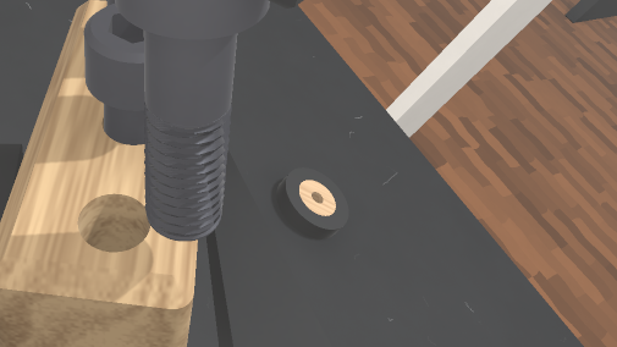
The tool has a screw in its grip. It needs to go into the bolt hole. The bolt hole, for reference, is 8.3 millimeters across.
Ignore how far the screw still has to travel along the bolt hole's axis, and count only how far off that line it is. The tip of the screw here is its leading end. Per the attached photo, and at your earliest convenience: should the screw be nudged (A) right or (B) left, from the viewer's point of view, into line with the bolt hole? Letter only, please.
B

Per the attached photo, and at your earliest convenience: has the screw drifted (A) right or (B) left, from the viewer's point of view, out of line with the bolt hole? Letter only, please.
A

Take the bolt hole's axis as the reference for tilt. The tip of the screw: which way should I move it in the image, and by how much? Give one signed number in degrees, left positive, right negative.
2.5°

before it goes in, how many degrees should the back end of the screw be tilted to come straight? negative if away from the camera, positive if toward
+1.9°

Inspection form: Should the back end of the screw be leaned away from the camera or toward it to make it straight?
The back end should be leaned 1.9° toward the camera.

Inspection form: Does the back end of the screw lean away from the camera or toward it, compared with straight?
The back end leans 1.9° away from the camera.

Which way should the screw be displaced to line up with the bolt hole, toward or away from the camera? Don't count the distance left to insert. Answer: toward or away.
away

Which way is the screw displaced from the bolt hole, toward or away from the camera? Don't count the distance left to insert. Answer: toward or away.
toward

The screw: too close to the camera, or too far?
Too close
